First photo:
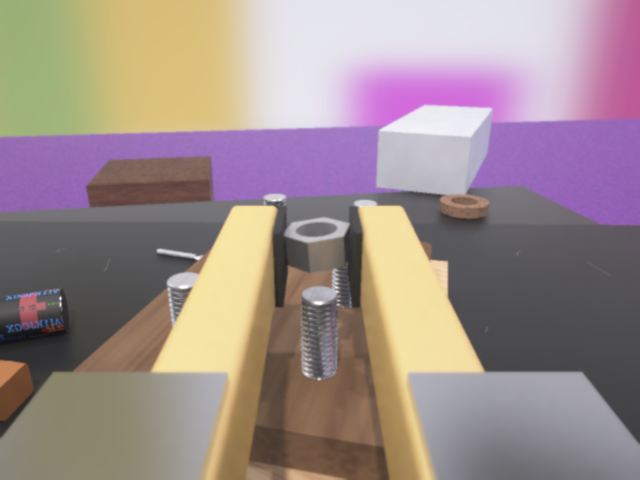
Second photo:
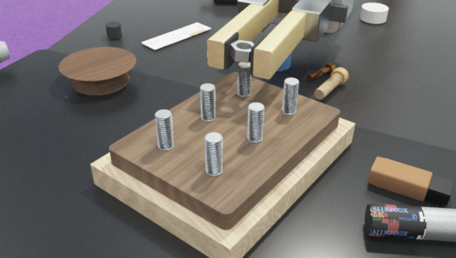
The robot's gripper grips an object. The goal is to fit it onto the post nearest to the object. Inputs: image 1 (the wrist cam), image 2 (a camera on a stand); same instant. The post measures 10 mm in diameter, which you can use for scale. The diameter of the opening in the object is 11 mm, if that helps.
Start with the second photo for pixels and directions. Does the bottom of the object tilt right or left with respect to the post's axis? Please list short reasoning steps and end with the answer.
Bottom at (242, 57)
10 mm back along its center line: (244, 43)
If it were straight, that would be at (243, 43)
The difference has a component of 1.0 px right
At about 1.47 px/mm, that's 1.0 / 1.47 = 0.7 mm
Its tail end leans asin(0.7 / 10) = 4° that way, so its bottom points left
=> left

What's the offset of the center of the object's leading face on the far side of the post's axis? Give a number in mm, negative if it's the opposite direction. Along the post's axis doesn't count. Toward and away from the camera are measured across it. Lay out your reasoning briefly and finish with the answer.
The second photo: bottom at (242, 57), post at (244, 64)
The first photo: bottom at (318, 259), post at (319, 294)
Let g be the gap along the axis, d the offset away from the second photo's camera, and s the offset to the right in the second photo
s ≈ -1.7 mm
In the second photo it looks 5.1 mm out along the axis: 0.89 g + 0.45 d = 5.1
In the first photo it looks 9.3 mm out along the axis: 0.89 g - 0.43 d - 0.17 s = 9.3
Solving: g = 8.0 mm, d = -4.4 mm
=> -4.4
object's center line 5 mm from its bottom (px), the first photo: (317, 241)
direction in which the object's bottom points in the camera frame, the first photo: [0.07, 0.92, 0.39]
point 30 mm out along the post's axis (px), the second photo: (246, 24)
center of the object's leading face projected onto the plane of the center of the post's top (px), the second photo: (242, 67)
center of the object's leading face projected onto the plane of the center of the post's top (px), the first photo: (318, 285)

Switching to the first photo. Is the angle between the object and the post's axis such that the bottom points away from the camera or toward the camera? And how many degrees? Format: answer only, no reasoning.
0°
